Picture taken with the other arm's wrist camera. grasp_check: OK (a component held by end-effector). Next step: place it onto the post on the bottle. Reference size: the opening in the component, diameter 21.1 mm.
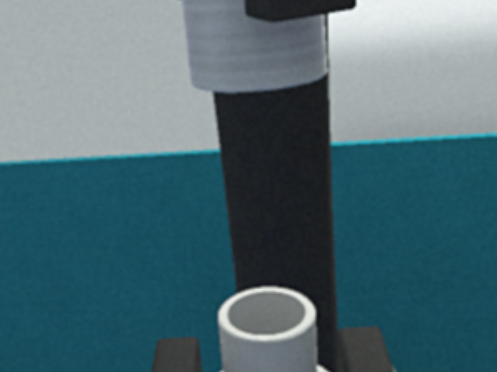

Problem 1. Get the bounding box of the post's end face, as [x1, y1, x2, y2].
[220, 287, 313, 339]
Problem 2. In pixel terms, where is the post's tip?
[266, 312]
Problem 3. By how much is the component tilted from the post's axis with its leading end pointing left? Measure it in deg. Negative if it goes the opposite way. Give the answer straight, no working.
-1
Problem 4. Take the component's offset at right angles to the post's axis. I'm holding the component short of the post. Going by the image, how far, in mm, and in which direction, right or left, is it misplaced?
1.5 mm, right
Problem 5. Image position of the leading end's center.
[258, 77]
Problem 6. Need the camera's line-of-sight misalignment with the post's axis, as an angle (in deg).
57°
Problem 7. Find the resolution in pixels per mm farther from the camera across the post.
2.6
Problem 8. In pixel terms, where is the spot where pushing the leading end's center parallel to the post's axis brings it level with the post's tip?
[273, 314]
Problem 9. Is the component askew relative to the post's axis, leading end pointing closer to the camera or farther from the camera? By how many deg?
Closer, 4°
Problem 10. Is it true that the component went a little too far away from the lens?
No
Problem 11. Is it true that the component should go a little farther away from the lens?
Yes
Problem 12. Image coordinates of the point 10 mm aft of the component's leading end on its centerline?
[254, 23]
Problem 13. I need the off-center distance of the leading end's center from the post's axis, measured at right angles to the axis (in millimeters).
1.8 mm
